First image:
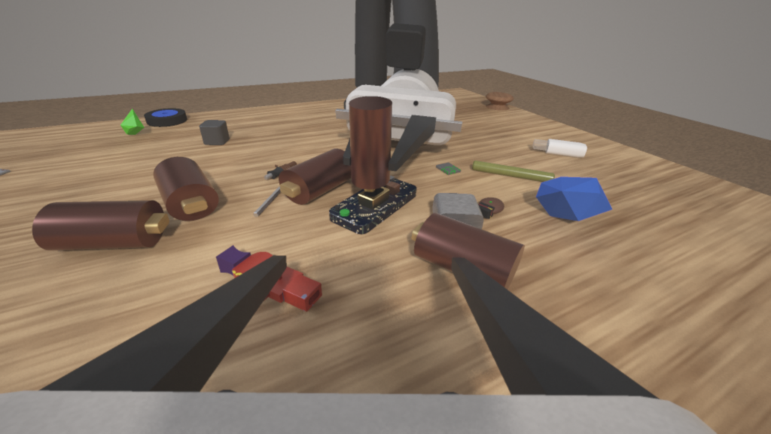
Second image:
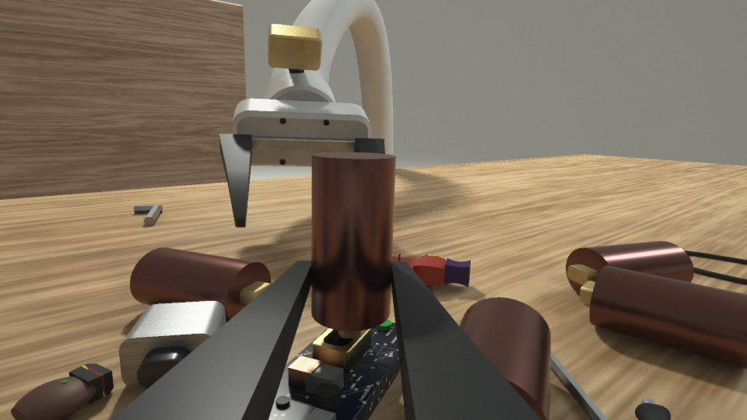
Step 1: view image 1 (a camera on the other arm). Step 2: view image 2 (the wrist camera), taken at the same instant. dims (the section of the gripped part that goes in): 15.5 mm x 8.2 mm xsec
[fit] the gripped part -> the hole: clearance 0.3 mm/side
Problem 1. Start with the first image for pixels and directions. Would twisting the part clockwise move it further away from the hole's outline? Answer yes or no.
No
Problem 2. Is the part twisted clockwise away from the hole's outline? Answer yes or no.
No
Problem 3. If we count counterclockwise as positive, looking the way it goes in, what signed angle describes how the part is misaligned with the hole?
23°
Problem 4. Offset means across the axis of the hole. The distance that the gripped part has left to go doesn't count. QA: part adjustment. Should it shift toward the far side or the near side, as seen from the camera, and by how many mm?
Near side, 2.0 mm
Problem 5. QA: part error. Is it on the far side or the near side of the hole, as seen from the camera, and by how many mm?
Far side, 2.0 mm
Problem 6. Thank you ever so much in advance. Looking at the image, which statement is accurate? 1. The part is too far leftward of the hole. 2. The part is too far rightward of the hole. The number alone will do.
1
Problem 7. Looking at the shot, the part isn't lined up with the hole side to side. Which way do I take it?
Right
